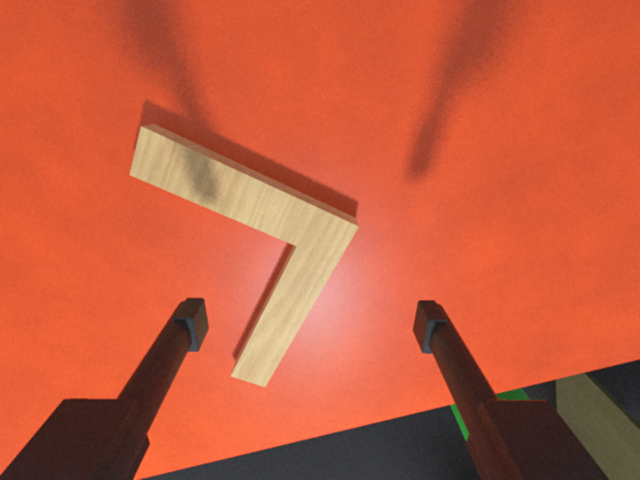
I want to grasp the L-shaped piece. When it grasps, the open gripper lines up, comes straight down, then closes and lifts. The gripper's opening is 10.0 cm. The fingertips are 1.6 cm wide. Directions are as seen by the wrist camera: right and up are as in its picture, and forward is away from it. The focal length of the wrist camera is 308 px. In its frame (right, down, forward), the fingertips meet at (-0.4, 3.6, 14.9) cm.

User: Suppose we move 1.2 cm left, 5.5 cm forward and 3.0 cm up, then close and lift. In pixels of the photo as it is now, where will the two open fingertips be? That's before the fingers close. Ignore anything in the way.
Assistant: (219, 247) and (370, 250)

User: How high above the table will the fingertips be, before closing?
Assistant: 0.9 cm

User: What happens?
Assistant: It's held firmly, and lifts cleanly.

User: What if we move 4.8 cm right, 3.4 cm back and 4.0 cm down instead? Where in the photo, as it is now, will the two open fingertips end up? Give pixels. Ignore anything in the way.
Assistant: (303, 445) and (570, 445)

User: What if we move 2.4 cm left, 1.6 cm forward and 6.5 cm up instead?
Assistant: (173, 184) and (361, 187)

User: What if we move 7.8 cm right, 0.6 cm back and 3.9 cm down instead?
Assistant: (371, 402) and (585, 402)

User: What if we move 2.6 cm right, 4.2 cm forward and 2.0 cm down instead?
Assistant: (275, 330) and (436, 331)
